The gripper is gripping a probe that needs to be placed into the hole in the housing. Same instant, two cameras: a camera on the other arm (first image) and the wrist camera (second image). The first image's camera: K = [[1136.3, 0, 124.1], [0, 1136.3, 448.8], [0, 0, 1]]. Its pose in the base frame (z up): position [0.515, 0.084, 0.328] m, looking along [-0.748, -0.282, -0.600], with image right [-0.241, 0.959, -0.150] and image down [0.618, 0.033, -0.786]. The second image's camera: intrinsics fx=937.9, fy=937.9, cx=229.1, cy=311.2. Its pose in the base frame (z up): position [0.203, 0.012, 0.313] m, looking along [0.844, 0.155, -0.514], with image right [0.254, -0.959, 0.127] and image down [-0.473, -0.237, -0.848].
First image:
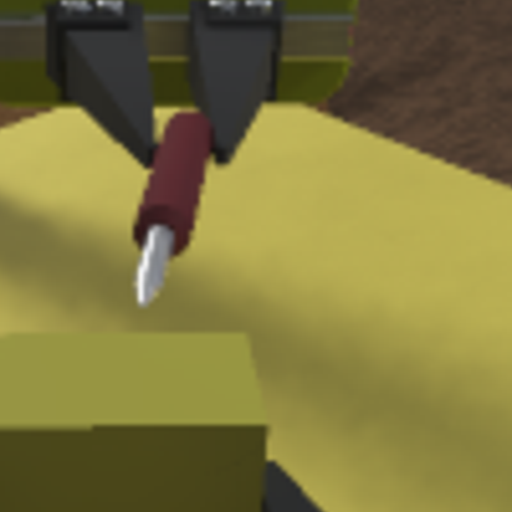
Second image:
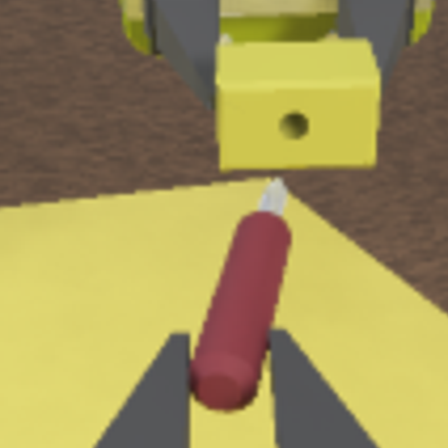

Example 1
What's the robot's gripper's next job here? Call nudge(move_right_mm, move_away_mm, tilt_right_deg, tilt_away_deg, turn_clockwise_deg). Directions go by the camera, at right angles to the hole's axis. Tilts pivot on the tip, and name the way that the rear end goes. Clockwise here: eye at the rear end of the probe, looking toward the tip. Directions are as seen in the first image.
nudge(-4.6, 0.8, -9, 5, 0)
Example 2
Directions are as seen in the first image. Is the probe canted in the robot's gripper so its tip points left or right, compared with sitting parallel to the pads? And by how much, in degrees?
10 deg left
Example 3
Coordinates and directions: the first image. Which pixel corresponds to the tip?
[142, 305]
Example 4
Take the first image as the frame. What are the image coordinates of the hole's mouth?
[113, 397]
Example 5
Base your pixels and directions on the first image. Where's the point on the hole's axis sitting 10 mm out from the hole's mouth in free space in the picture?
[113, 361]
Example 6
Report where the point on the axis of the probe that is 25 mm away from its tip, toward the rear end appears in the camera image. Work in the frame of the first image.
[162, 232]
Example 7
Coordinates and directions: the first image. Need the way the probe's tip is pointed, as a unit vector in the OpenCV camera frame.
[-0.15, 0.60, -0.79]
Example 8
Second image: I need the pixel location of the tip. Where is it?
[279, 179]
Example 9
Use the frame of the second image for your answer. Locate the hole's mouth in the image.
[294, 126]
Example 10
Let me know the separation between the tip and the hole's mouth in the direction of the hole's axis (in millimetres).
26.1
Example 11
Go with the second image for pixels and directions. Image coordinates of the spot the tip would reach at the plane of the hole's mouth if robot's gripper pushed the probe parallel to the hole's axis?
[273, 122]
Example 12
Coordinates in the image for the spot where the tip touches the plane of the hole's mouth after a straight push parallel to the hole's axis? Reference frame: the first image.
[148, 390]
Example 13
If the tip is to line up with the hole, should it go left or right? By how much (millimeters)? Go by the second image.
4.4 mm right
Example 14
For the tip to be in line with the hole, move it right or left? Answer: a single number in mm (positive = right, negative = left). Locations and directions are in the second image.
4.4
